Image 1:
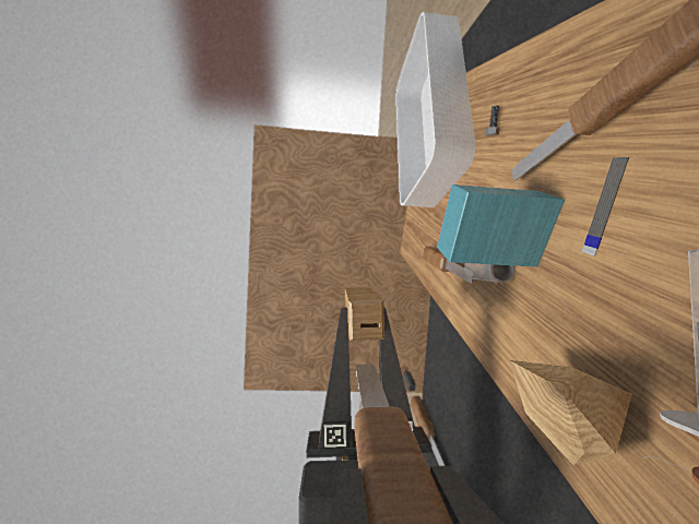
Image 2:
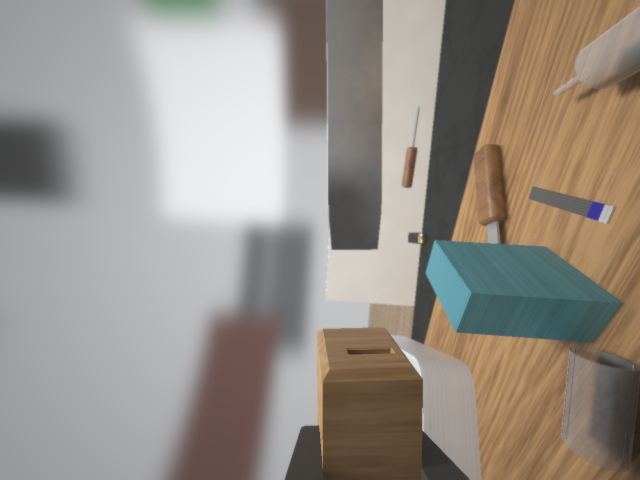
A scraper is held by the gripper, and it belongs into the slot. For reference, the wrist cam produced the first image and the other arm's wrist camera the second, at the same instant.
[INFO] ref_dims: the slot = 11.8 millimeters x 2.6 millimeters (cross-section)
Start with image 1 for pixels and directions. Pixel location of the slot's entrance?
[370, 325]

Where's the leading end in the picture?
[364, 365]

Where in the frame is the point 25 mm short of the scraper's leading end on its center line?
[370, 385]

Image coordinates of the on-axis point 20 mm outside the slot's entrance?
[374, 334]

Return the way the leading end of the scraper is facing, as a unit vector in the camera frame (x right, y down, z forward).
[-0.02, 0.00, 1.00]

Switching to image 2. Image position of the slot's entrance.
[370, 350]

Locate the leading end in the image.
[354, 249]

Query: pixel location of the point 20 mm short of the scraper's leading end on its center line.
[354, 150]

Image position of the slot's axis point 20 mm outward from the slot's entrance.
[370, 276]

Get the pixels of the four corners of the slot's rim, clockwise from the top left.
[347, 348], [390, 347], [393, 352], [349, 353]

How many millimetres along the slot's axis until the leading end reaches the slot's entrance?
29 mm

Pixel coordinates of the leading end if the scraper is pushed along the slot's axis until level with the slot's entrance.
[354, 386]

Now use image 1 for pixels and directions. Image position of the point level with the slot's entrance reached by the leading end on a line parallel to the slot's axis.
[360, 348]

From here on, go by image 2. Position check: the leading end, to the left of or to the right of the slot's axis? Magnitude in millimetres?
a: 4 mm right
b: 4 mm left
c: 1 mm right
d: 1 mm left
b

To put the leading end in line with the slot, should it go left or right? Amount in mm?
4 mm right

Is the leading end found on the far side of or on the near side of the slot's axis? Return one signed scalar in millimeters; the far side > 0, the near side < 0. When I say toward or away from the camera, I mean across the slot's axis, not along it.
-16

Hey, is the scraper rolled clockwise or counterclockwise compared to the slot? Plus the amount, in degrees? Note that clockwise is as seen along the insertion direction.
1 deg clockwise
